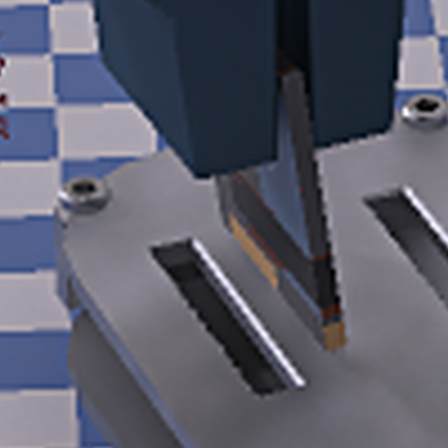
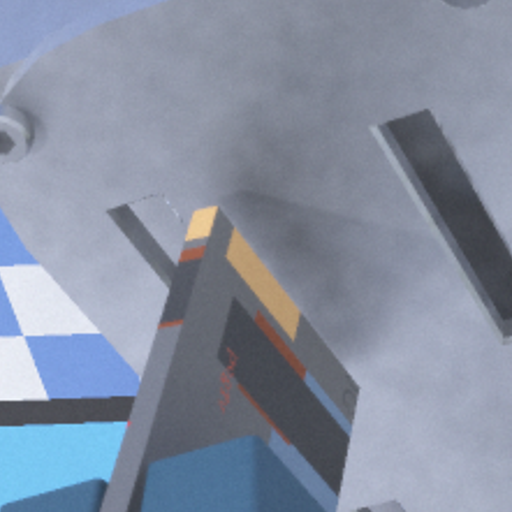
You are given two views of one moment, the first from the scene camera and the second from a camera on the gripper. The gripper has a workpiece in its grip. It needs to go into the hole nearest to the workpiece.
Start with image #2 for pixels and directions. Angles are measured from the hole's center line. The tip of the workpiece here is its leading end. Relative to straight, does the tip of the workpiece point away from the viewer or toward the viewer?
toward
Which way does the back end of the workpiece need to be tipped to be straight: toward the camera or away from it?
The back end needs to be tipped toward the camera.
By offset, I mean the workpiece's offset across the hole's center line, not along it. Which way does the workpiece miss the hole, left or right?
right
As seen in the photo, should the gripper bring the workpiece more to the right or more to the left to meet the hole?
It should bring it more to the left.
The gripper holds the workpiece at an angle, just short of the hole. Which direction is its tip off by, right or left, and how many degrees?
Right, 6 degrees
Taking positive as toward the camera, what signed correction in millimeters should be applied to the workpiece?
-4 mm
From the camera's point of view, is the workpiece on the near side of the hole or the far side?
The near side.
